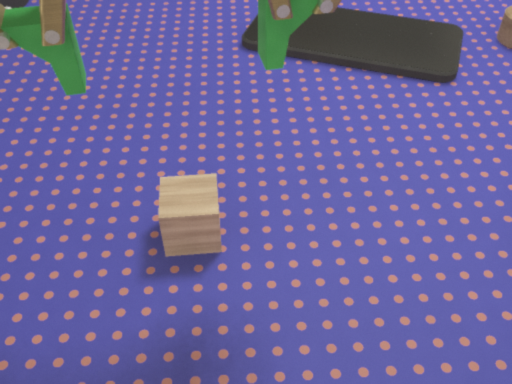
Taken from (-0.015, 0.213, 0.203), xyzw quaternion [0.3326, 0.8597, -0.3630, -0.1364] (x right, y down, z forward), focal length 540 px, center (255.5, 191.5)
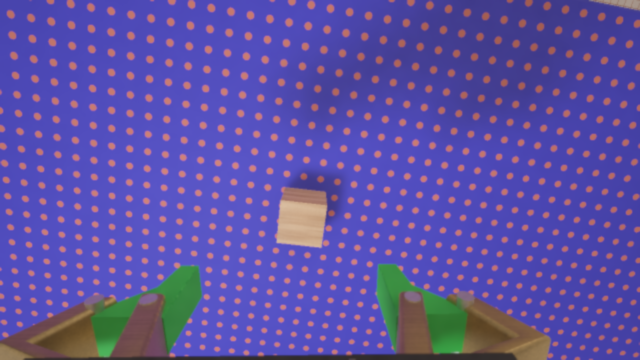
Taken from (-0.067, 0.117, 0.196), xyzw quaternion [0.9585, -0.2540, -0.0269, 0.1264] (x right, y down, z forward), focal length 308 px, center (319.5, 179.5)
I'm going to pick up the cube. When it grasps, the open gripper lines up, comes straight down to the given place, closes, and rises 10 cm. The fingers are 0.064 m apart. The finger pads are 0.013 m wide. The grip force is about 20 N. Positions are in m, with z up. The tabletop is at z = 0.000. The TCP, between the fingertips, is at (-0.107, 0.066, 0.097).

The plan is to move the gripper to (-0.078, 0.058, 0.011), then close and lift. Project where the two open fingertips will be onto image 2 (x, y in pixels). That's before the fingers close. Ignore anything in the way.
(295, 191) and (396, 190)

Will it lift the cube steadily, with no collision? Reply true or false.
false

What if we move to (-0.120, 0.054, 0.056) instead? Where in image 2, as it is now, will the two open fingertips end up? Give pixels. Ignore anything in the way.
(222, 263) and (349, 262)

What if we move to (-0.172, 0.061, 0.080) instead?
(100, 332) and (245, 331)

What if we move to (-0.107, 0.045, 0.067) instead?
(249, 278) and (384, 277)

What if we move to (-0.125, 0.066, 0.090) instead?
(169, 291) and (332, 290)
